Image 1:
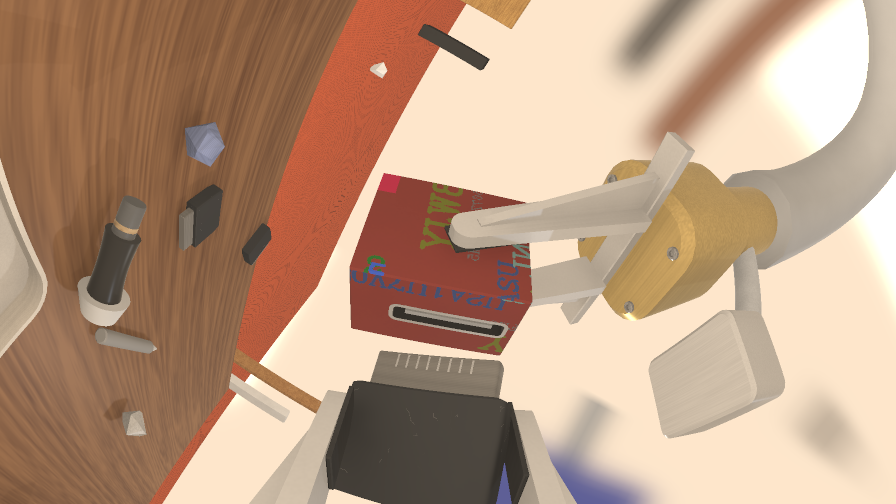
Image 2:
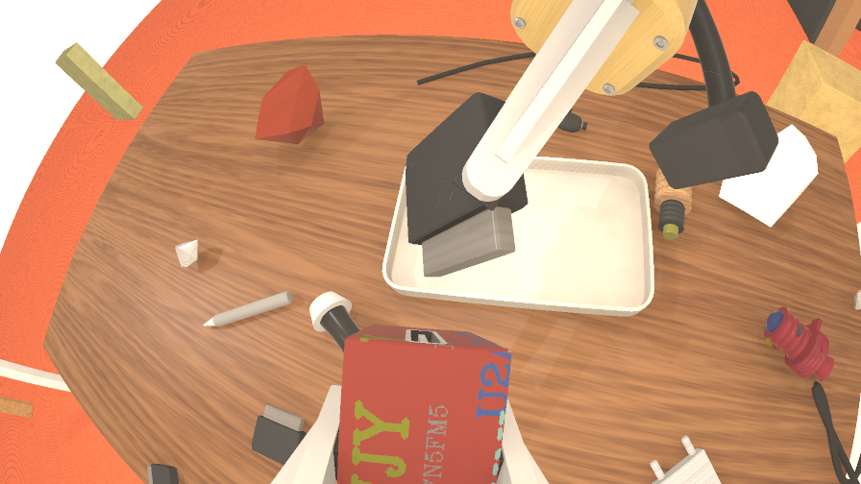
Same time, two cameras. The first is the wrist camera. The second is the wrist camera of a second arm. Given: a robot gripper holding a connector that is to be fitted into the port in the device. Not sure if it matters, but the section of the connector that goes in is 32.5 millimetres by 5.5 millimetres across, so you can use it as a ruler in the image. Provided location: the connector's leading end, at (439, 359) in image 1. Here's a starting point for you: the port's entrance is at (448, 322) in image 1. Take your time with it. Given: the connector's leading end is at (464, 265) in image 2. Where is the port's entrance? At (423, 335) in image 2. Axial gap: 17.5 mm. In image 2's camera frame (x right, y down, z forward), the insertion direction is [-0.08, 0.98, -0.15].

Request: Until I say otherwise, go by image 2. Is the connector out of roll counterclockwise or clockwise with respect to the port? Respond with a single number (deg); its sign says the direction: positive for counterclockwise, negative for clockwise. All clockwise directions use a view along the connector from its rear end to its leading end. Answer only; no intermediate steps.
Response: 27.1
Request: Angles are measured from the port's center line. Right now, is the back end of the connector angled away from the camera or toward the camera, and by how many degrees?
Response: Away from the camera, 4.7 degrees
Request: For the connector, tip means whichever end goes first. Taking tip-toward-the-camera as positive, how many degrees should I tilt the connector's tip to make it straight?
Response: -4.7 degrees
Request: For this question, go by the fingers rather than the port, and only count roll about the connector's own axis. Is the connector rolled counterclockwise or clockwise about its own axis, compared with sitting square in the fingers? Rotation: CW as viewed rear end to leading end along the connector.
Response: counterclockwise
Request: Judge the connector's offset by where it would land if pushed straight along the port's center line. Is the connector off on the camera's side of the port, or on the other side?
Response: the other side
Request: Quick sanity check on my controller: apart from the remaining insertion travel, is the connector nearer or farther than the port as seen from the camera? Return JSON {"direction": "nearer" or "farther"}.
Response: {"direction": "farther"}
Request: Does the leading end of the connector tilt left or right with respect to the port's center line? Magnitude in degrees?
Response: right, 8.5°
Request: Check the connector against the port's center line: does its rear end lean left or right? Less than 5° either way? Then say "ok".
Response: left
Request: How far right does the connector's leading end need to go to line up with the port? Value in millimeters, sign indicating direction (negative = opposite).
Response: -8.4
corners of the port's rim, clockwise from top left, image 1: (393, 305), (505, 326), (499, 336), (392, 316)
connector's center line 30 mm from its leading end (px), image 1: (409, 477)
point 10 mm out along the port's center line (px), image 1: (444, 351)
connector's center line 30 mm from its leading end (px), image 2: (454, 155)
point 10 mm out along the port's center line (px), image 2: (427, 293)
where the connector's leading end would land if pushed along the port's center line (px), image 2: (458, 337)
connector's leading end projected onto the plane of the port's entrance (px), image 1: (446, 303)
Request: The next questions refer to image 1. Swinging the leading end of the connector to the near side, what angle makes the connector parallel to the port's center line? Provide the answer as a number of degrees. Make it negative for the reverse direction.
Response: -7.4
